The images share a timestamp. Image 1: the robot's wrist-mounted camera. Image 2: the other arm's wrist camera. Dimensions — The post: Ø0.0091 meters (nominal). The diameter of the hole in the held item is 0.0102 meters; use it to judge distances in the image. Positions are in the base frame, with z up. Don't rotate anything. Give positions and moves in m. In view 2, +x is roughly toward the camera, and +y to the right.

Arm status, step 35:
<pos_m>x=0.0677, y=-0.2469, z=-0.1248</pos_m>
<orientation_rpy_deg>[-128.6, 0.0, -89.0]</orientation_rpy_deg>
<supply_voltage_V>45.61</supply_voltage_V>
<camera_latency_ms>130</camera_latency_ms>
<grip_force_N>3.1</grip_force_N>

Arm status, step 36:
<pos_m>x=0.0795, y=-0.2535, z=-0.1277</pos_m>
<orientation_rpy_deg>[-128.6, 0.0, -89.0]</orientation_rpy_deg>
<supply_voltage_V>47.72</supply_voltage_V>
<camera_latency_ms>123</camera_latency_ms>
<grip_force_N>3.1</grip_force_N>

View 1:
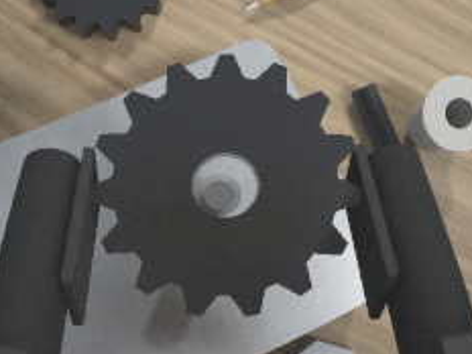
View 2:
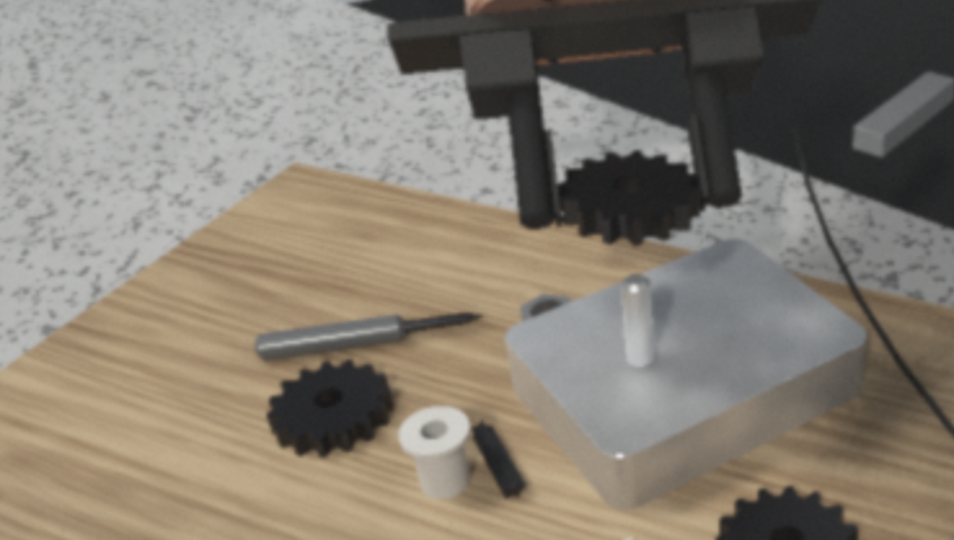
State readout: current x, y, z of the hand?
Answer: x=0.0795, y=-0.2535, z=-0.1277
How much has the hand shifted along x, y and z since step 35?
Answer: x=0.0118, y=-0.0066, z=-0.0029
